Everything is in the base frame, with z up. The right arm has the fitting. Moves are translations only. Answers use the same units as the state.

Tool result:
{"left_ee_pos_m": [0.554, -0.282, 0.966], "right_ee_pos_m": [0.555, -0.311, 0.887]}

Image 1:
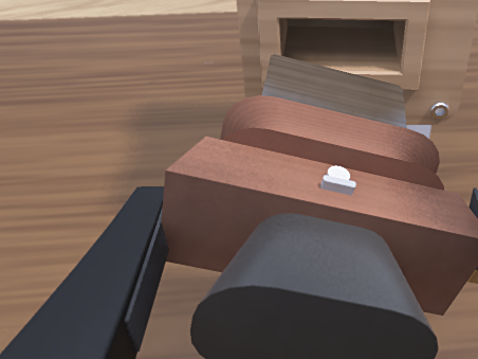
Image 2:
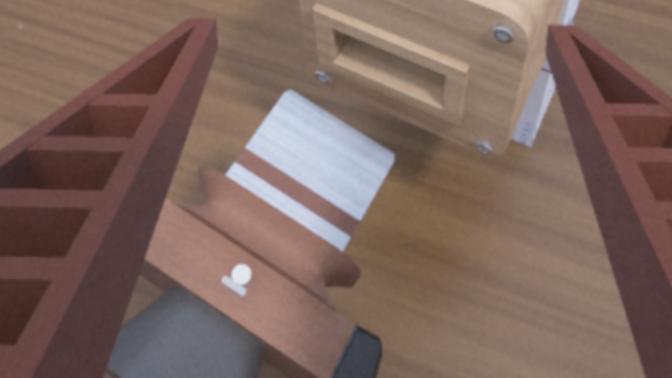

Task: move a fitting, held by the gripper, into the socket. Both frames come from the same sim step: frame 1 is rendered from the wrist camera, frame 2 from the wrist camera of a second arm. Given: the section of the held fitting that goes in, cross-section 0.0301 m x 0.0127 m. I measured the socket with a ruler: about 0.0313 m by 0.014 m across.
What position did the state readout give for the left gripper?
[0.554, -0.282, 0.966]
